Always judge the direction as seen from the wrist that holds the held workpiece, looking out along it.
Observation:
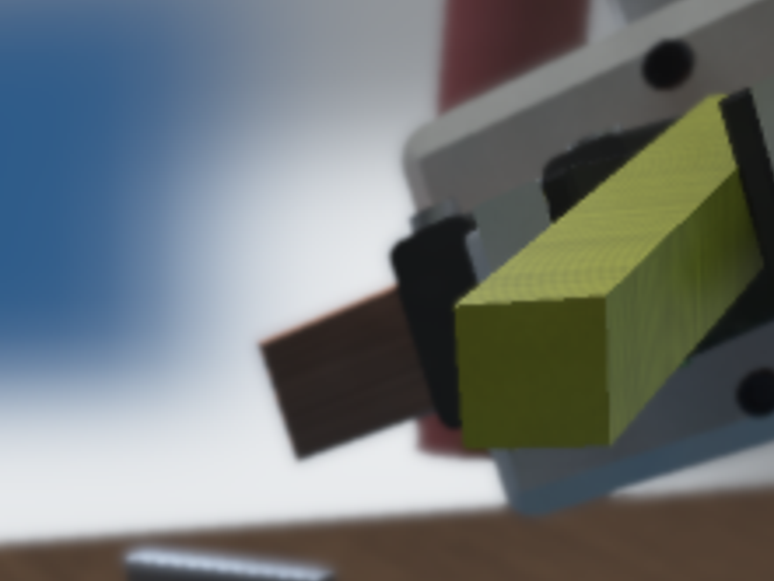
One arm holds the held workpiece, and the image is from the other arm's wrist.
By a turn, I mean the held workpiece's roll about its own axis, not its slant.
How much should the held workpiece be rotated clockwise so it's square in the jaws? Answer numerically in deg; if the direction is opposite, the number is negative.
17.7
